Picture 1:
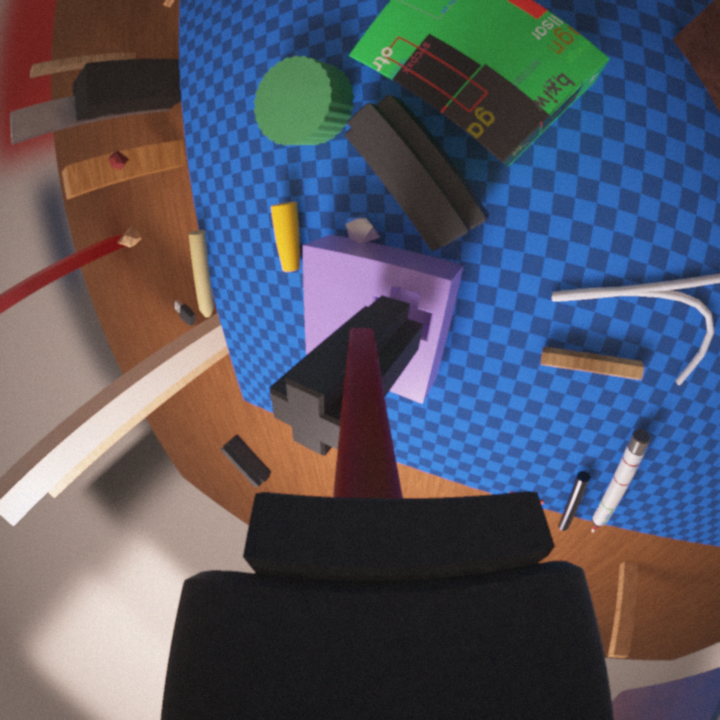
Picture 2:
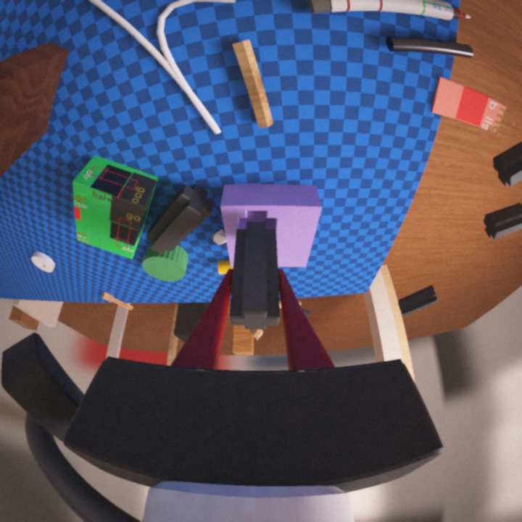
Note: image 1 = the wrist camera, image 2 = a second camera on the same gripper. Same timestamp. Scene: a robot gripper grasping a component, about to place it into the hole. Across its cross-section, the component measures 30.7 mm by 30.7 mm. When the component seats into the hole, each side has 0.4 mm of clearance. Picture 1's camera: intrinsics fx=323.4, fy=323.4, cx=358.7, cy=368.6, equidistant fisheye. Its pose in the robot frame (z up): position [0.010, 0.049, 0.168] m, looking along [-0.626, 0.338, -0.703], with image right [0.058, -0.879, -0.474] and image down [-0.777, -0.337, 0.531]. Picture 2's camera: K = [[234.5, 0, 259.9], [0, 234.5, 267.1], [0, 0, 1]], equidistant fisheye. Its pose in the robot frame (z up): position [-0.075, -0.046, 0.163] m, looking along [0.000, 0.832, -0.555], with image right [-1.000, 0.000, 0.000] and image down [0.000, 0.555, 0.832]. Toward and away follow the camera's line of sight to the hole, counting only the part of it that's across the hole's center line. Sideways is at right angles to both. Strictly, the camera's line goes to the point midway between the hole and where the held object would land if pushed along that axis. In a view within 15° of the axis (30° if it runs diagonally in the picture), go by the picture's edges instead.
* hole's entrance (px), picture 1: (400, 317)
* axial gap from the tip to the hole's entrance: 9.9 mm
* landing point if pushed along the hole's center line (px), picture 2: (256, 225)

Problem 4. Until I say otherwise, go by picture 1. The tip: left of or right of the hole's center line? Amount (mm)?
0.0 mm
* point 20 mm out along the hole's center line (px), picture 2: (256, 244)
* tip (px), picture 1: (393, 326)
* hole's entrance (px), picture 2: (256, 225)
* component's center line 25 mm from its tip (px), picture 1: (370, 350)
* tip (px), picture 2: (256, 234)
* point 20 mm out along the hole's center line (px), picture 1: (384, 335)
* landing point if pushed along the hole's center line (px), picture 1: (400, 317)
